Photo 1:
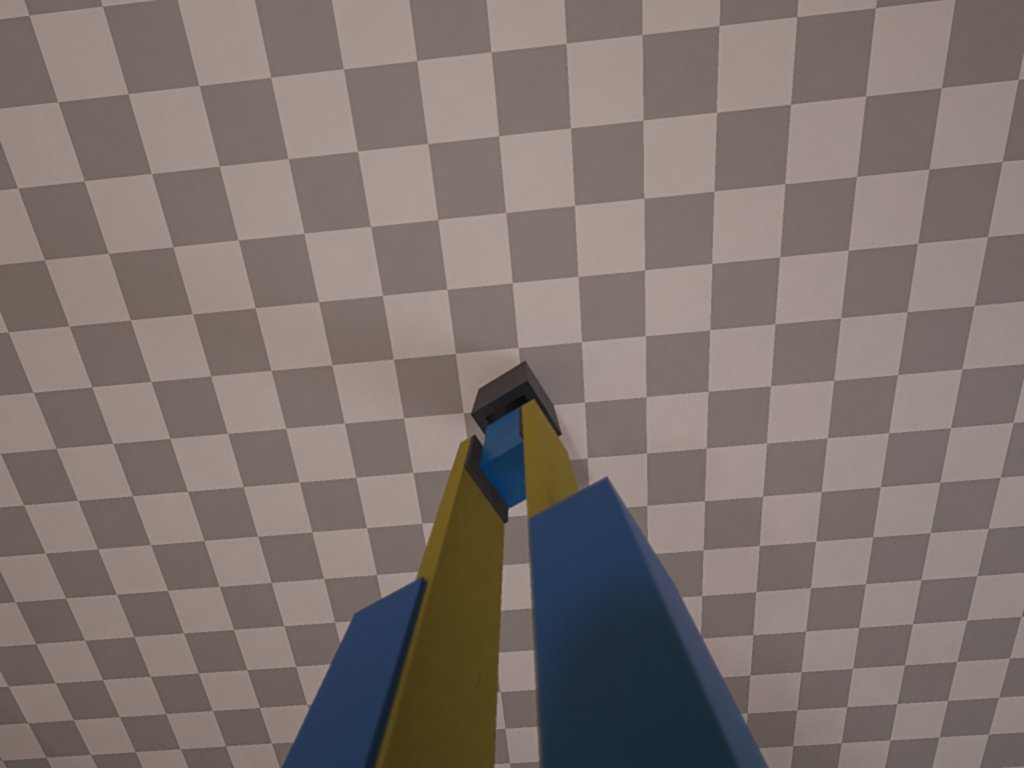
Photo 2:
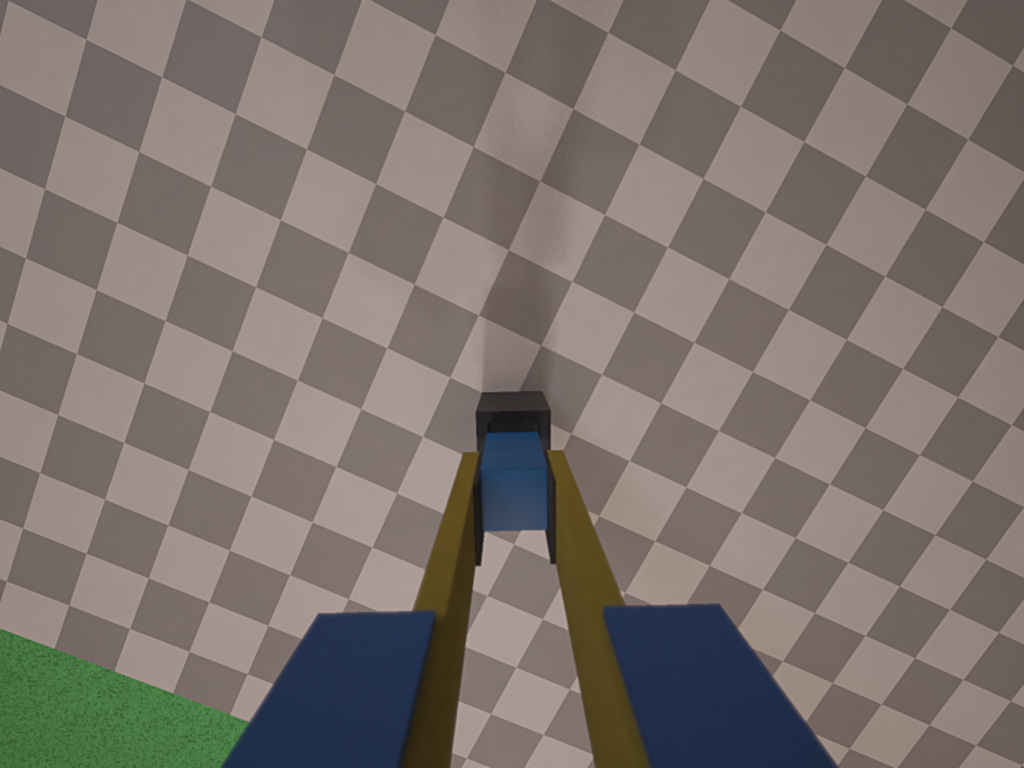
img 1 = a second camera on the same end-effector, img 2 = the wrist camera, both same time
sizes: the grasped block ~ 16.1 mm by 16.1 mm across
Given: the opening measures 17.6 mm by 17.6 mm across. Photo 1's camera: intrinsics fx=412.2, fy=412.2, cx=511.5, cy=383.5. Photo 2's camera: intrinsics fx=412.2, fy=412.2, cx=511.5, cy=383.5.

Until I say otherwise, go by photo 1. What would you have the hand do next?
It's lined up and straight, so slide it straight in.
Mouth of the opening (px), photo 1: (516, 424)
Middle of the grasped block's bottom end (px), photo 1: (517, 433)
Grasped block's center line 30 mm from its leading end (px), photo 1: (518, 471)
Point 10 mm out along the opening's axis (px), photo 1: (516, 434)
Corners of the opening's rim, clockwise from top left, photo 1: (484, 417), (524, 394), (548, 431), (509, 453)
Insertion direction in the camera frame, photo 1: [0.01, -0.26, 0.97]
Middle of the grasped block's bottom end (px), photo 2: (512, 456)
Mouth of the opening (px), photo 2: (513, 447)
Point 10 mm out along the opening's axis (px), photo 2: (514, 457)
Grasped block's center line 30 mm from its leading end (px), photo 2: (514, 497)
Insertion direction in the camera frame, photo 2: [-0.01, -0.17, 0.99]
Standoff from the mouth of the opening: 9.4 mm
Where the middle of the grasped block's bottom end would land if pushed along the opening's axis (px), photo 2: (512, 447)
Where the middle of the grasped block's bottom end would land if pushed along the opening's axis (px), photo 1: (517, 423)
